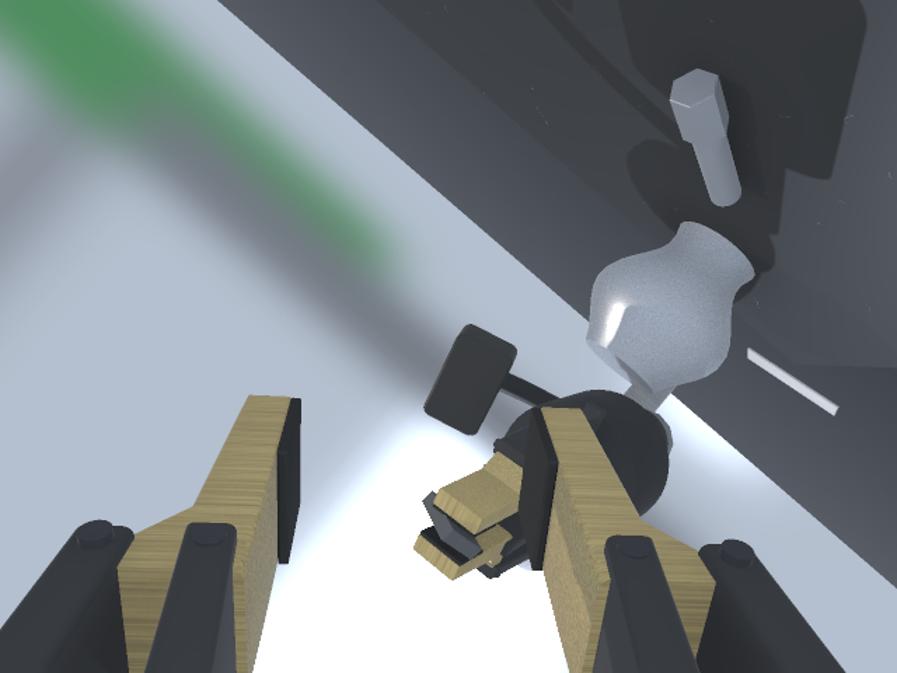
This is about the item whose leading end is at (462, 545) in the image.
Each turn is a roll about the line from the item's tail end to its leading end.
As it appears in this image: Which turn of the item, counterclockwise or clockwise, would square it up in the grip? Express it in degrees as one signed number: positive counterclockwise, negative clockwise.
25
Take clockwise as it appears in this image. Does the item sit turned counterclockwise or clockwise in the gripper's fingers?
Clockwise
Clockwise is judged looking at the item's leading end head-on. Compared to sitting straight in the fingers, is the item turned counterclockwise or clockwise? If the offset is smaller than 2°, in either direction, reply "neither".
Clockwise
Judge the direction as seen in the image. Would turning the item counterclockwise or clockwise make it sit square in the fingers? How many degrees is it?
Counterclockwise, 25°
